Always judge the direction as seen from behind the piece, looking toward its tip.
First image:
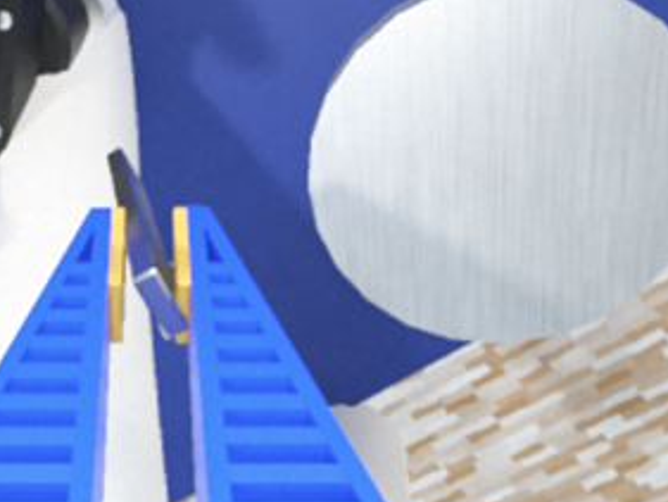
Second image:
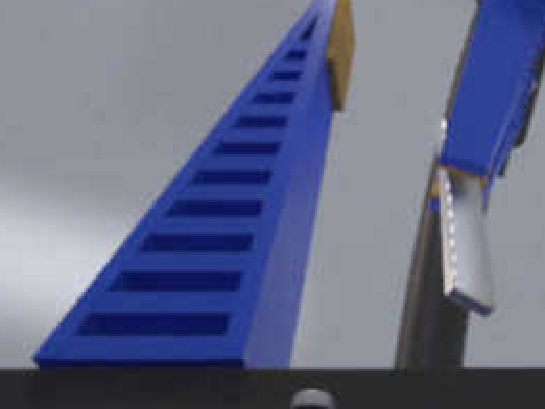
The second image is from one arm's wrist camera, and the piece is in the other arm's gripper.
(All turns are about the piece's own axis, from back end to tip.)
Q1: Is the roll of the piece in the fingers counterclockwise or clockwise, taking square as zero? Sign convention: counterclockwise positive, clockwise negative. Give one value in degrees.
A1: 27
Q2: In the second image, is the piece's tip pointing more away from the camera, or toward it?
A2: toward
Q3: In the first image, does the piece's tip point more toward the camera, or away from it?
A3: away
